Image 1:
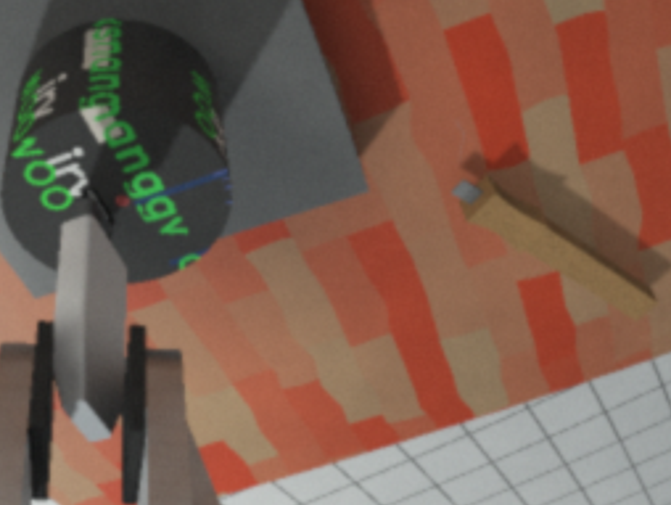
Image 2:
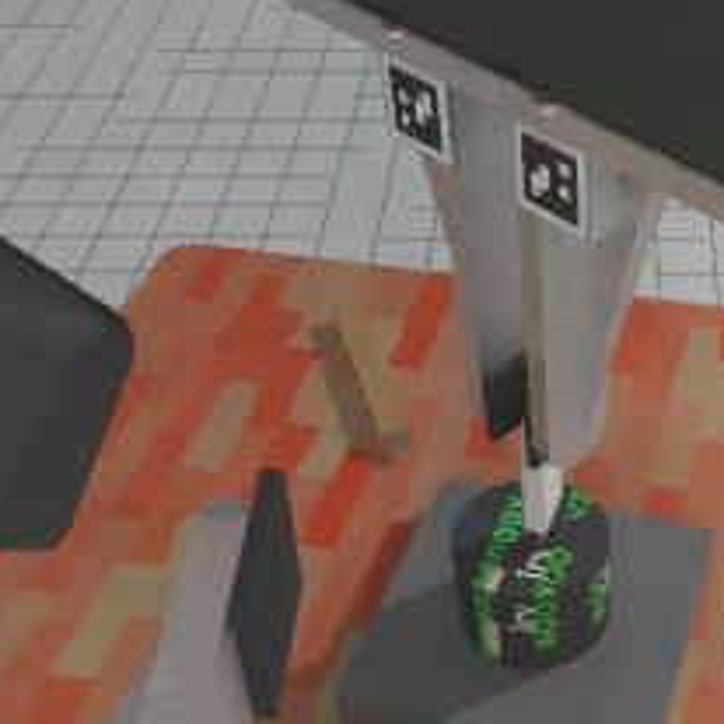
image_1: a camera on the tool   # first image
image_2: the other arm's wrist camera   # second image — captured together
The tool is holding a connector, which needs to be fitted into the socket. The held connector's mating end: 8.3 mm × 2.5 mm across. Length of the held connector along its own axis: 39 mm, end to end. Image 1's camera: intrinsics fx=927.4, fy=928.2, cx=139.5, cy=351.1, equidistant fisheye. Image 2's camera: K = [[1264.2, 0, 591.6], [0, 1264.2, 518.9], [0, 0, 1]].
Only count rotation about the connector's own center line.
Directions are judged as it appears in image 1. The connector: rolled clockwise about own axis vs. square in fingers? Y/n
No
